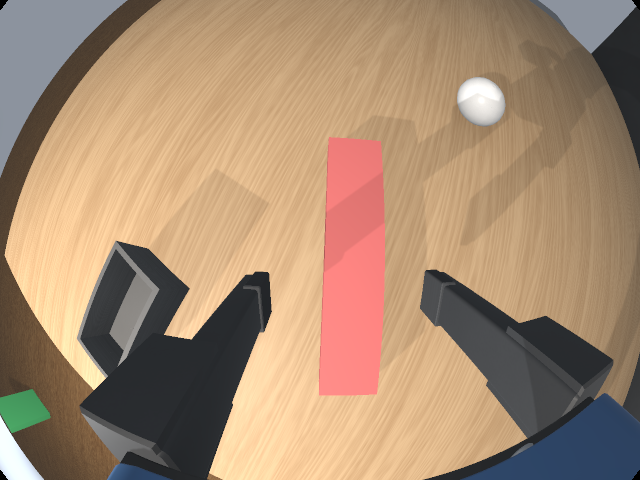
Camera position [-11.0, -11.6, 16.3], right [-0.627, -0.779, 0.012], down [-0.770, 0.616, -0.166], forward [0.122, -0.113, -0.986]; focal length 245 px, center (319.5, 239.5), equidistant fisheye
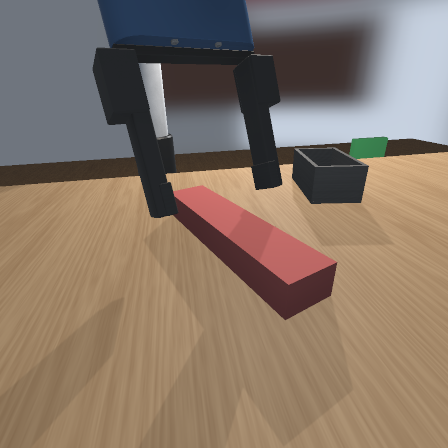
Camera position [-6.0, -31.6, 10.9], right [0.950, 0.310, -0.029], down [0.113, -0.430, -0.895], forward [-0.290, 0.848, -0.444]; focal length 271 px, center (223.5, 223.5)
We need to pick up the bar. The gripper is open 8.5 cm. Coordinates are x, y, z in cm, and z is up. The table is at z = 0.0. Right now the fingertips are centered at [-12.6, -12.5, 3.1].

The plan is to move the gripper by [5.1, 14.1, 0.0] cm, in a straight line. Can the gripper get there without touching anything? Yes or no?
No
